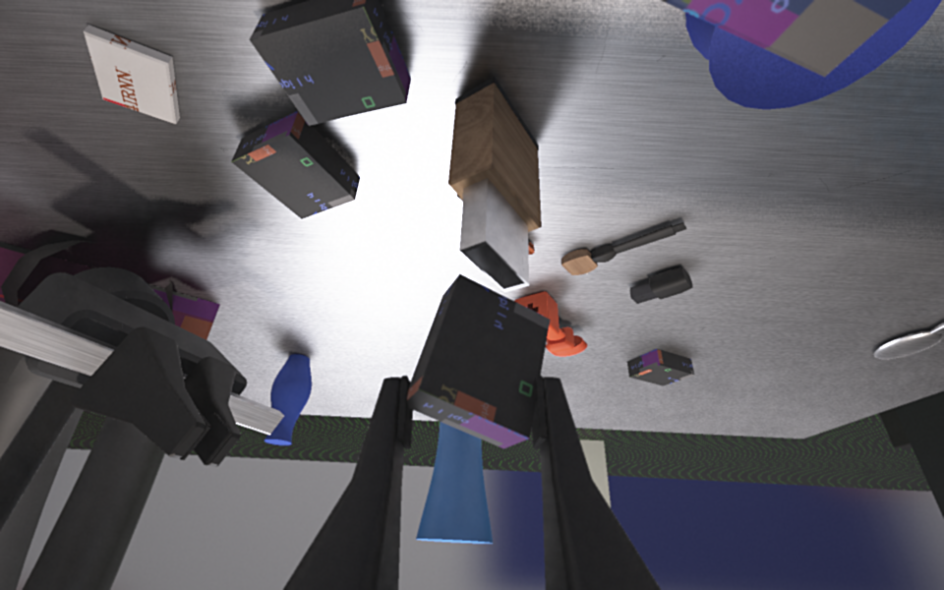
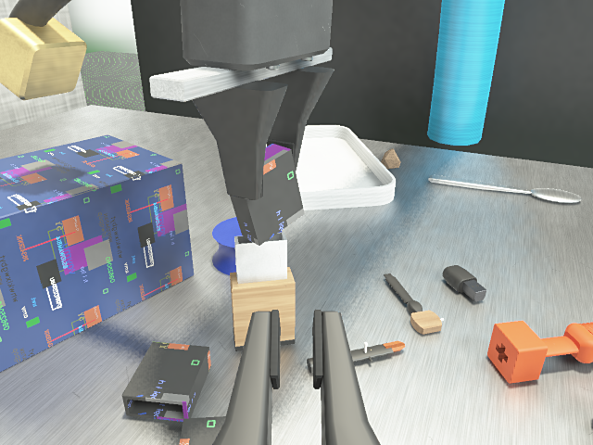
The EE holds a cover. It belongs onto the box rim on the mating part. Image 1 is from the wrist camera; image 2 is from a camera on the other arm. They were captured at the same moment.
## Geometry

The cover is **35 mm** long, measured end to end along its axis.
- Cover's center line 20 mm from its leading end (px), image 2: [264, 189]
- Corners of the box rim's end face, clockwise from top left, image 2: [234, 236], [284, 232], [287, 240], [235, 244]
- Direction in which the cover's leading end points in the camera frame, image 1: [0.24, -0.77, 0.59]
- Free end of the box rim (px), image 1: [495, 268]
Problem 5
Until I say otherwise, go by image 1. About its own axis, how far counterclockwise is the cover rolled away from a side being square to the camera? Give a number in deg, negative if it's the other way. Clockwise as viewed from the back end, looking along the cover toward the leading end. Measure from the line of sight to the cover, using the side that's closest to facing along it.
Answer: -19.2
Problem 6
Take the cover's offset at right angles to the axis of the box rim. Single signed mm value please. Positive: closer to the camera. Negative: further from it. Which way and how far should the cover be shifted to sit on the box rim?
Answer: 7.1
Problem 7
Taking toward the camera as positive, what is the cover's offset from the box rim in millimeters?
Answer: -7.1 mm
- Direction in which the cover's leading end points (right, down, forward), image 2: [0.18, 0.80, 0.57]
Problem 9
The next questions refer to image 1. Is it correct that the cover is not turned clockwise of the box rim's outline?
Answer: Yes
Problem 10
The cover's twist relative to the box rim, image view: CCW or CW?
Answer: CCW
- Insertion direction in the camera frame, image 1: [0.04, -0.86, 0.51]
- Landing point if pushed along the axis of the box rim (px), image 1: [496, 282]
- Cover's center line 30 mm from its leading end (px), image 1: [469, 402]
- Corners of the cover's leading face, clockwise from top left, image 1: [459, 272], [550, 318], [527, 336], [442, 294]
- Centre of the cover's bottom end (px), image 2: [274, 225]
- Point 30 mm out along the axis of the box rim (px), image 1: [494, 370]
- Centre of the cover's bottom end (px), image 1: [495, 306]
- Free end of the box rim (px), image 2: [260, 238]
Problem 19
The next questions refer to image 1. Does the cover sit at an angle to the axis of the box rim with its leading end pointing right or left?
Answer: Right
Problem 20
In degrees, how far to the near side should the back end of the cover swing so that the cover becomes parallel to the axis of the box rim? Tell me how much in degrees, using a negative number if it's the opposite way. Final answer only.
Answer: -7.3
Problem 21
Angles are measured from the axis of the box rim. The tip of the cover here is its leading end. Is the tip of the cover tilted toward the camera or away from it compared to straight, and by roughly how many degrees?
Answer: Away from the camera, 7.3°
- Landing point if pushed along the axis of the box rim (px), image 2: [274, 240]
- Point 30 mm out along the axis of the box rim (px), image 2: [258, 180]
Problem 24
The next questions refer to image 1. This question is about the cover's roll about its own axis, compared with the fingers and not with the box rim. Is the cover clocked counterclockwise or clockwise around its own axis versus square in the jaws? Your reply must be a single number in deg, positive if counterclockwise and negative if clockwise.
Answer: -25.6
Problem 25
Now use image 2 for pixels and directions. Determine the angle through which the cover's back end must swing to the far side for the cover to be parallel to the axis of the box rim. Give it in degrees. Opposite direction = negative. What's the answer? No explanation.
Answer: 7.7
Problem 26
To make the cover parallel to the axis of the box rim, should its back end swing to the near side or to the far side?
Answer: Far side
